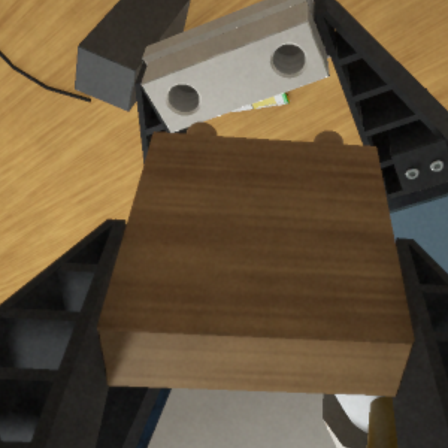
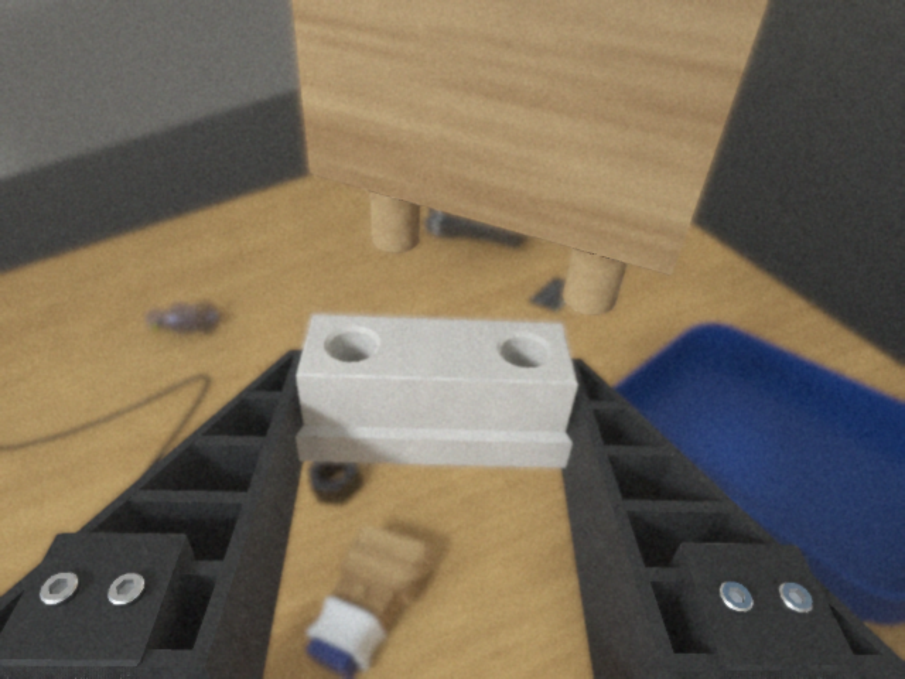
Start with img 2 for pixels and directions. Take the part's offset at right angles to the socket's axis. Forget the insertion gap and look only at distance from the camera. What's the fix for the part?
Move it away from the camera.
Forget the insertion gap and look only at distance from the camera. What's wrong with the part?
Too close to the camera.
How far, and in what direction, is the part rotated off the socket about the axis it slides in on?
26 degrees clockwise
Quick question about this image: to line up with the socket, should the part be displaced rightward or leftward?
It should be displaced leftward.
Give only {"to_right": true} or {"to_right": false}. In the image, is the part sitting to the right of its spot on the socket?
{"to_right": true}
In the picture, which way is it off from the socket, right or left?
right
